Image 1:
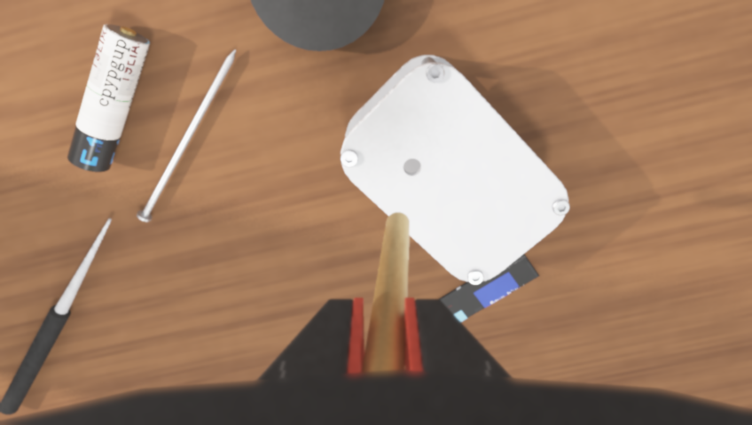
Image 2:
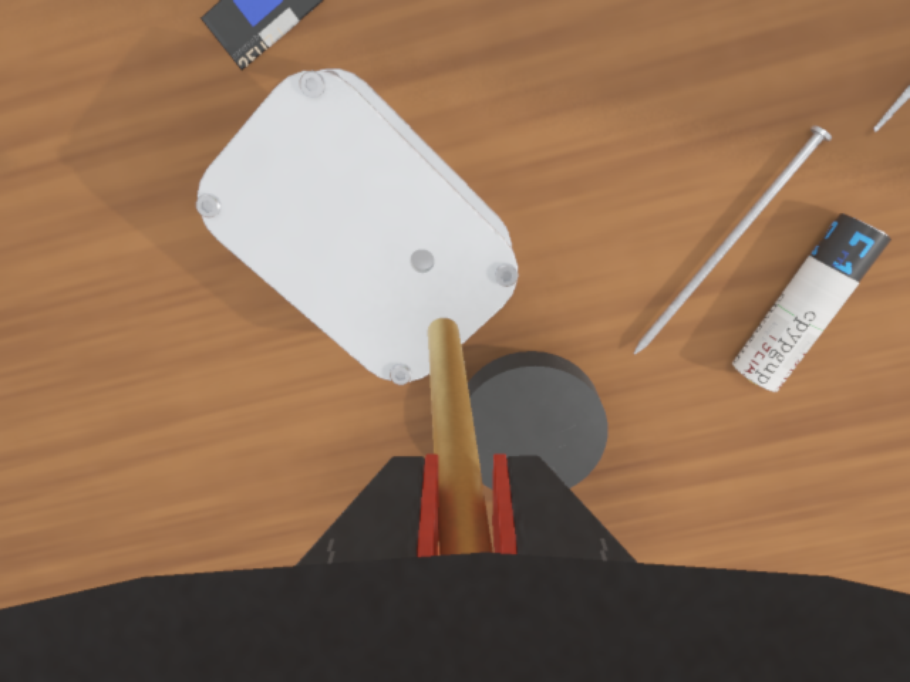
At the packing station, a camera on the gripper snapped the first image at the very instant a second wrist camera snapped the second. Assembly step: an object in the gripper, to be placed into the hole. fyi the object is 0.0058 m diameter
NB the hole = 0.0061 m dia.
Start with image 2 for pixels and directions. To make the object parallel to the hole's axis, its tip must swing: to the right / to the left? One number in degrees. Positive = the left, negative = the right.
-4

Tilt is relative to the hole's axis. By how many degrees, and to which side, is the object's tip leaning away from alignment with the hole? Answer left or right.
4 degrees, left

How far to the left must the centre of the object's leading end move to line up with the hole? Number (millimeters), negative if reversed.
6.1

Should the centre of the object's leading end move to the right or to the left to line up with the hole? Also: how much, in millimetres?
Left, 6.1 mm

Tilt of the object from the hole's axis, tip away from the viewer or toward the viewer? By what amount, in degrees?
Toward, 3°

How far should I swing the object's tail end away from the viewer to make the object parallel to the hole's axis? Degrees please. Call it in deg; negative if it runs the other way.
-3
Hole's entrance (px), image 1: [412, 167]
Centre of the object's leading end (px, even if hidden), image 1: [398, 222]
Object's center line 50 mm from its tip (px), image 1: [387, 331]
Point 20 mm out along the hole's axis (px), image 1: [416, 187]
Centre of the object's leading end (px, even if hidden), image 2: [443, 330]
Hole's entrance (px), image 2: [422, 261]
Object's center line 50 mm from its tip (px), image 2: [462, 513]
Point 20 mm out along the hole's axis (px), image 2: [417, 286]
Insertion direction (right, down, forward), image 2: [0.01, -0.38, 0.92]
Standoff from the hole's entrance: 45.5 mm
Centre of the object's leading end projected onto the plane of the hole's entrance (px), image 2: [447, 261]
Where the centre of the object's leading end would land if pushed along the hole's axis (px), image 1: [393, 166]
